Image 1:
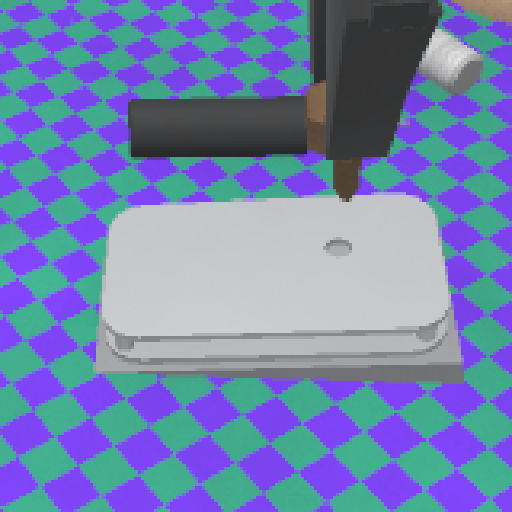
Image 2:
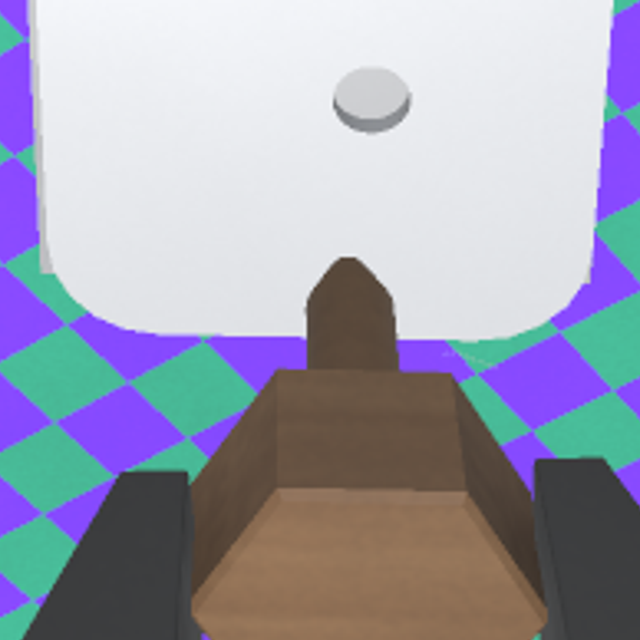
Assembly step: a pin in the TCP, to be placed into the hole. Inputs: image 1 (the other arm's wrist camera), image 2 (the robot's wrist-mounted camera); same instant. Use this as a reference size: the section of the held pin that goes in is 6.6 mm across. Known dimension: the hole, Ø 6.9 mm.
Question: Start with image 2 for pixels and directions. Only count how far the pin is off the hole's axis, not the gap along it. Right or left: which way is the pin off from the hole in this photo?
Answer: It's off to the left.
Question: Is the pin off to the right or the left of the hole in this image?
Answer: The left
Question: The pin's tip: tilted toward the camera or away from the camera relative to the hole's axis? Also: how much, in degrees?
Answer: 0 degrees
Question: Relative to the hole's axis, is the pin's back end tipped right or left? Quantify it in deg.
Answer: 0 degrees
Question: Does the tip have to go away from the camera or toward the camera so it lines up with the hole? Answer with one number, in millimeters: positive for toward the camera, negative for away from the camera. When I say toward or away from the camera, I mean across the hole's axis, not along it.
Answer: 1
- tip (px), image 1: (346, 197)
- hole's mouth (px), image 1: (338, 247)
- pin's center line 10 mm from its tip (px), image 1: (347, 166)
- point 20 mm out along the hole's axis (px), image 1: (339, 190)
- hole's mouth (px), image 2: (371, 100)
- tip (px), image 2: (347, 272)
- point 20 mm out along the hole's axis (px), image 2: (385, 256)
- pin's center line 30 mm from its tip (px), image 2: (368, 617)
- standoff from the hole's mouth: 20 mm
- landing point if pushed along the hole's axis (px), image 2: (338, 112)
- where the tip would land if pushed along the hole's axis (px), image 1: (344, 255)
